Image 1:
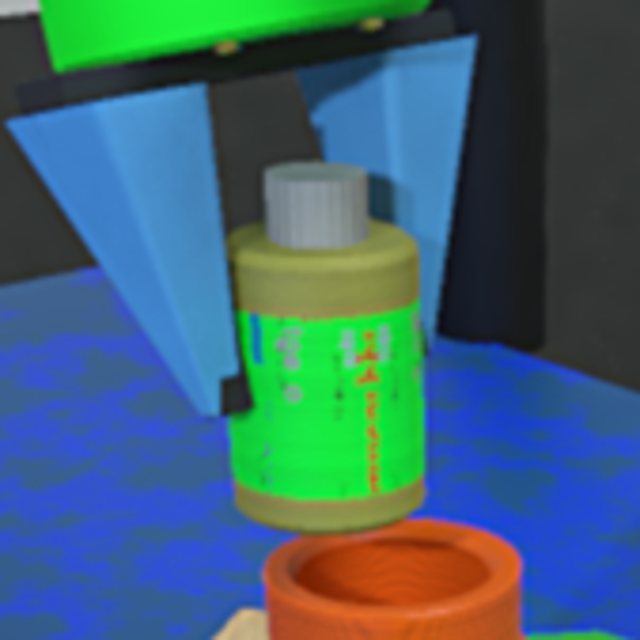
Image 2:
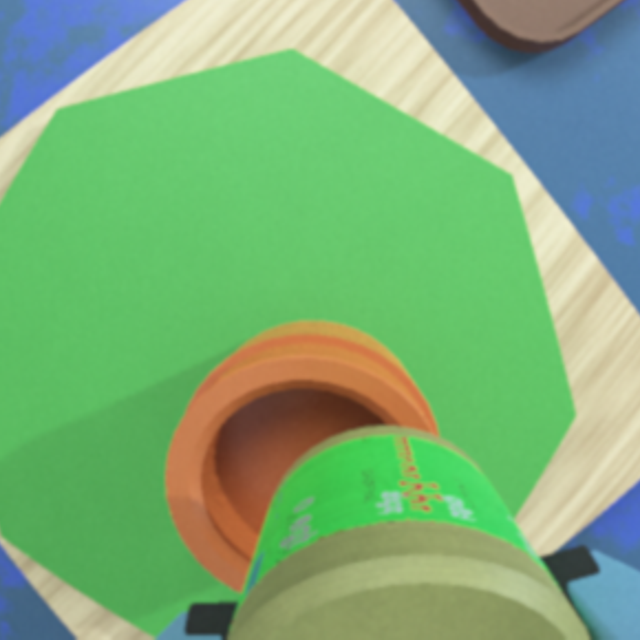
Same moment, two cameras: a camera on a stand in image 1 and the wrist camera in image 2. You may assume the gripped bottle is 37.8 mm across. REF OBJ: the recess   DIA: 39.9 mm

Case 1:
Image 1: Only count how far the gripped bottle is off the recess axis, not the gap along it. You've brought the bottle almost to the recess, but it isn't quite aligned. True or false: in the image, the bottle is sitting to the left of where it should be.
True

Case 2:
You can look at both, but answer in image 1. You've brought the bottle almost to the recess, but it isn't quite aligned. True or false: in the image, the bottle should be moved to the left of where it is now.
False

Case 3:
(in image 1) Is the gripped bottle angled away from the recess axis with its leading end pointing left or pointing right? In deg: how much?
0°

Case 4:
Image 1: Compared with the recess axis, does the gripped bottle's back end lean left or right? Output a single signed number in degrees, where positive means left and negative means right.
0

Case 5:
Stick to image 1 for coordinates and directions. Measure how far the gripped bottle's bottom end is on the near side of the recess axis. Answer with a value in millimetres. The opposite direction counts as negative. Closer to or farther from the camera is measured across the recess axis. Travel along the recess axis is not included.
6

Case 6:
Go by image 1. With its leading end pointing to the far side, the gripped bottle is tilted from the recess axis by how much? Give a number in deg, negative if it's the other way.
-1
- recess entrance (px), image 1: x=393, y=564
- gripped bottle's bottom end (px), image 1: x=330, y=506
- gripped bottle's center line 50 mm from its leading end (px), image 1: x=319, y=255
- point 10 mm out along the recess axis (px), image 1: x=391, y=518
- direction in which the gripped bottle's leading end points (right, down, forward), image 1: [-0.02, 0.89, 0.46]
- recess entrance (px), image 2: x=305, y=491
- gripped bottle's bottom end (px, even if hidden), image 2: x=383, y=528
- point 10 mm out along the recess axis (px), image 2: x=302, y=509
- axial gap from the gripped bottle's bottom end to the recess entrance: 15 mm
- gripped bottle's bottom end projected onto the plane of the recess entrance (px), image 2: x=377, y=498
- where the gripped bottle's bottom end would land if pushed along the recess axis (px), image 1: x=334, y=577

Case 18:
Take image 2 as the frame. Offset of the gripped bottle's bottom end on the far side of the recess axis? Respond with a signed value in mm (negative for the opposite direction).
2

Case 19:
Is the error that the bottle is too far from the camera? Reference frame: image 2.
Yes

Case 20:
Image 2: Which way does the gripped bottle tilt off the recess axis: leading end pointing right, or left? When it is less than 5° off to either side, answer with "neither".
neither
